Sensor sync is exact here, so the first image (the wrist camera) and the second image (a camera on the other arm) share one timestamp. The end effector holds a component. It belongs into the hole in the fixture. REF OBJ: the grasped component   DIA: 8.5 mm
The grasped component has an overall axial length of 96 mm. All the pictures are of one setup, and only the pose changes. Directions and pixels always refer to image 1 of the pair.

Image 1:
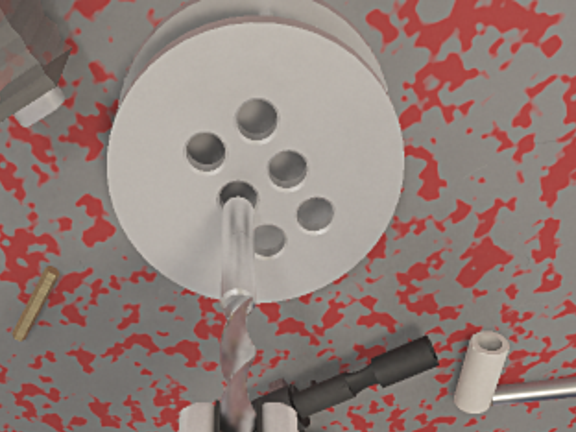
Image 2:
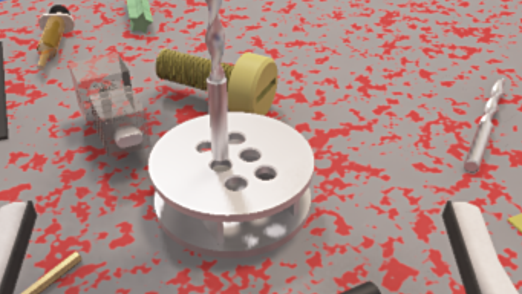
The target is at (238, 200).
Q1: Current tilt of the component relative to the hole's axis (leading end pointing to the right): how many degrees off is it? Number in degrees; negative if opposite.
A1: 0
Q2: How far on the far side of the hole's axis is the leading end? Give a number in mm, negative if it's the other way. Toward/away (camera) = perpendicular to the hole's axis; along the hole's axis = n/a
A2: 0
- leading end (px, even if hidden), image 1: (238, 209)

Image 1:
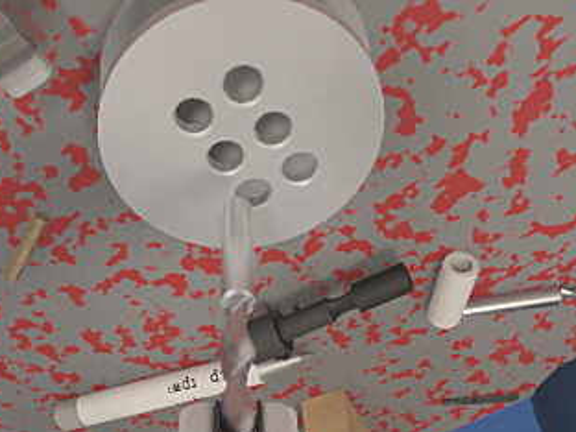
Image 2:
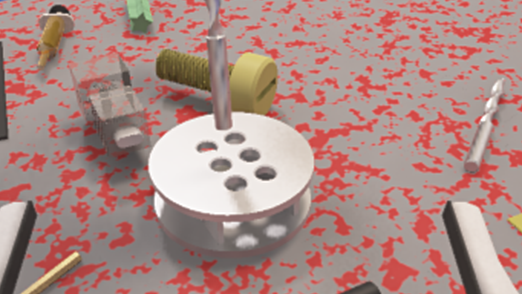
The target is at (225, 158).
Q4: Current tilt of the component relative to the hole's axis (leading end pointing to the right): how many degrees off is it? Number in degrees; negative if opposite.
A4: 3
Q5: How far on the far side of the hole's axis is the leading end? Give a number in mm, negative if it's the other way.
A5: 0
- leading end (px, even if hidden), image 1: (238, 209)

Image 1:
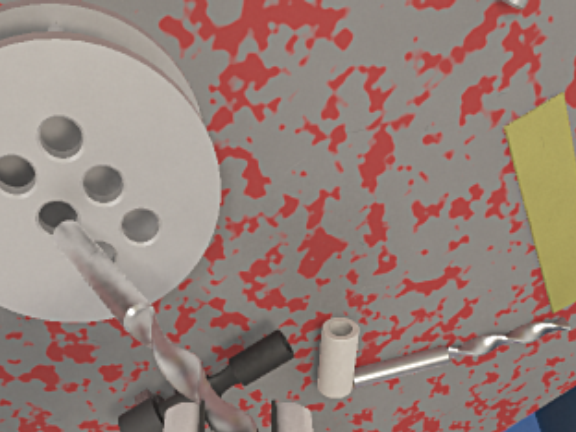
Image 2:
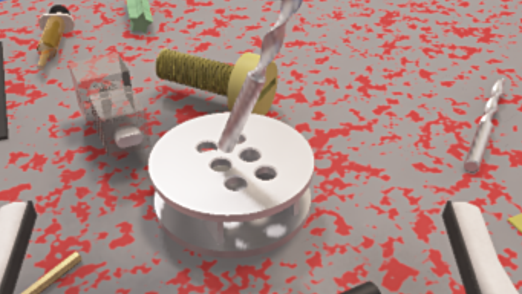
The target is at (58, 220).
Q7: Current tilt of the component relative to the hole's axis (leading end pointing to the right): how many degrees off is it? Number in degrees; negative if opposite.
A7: -21
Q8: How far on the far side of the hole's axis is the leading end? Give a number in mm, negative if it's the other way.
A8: -1
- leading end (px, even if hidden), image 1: (66, 233)

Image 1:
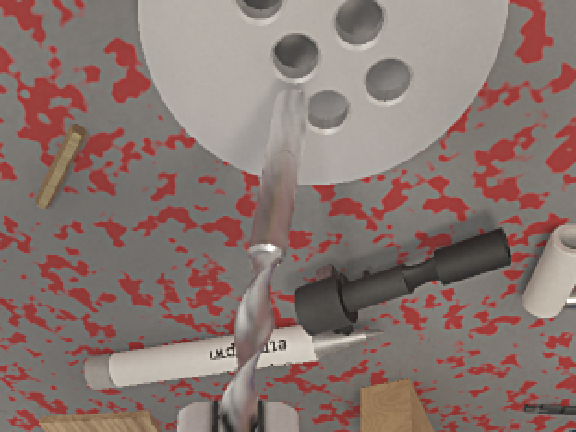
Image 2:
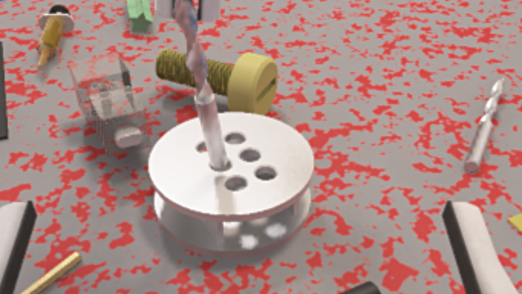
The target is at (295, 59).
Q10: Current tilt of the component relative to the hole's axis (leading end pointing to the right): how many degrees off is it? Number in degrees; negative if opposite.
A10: 5
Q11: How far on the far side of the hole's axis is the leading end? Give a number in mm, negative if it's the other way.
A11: 6
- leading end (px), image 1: (293, 100)

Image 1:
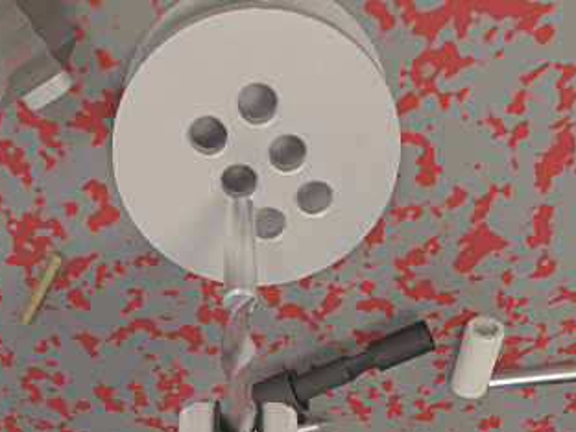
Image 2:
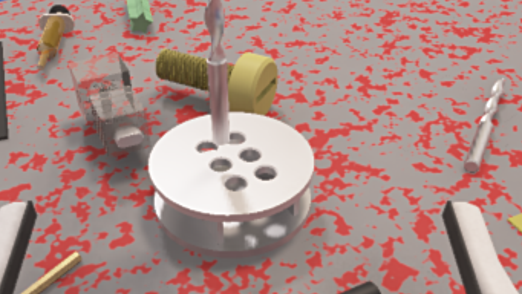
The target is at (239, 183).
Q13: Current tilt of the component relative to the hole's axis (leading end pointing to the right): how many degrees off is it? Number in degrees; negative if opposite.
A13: 0
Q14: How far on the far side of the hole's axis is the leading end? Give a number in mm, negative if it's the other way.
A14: 0
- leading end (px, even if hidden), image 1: (241, 209)
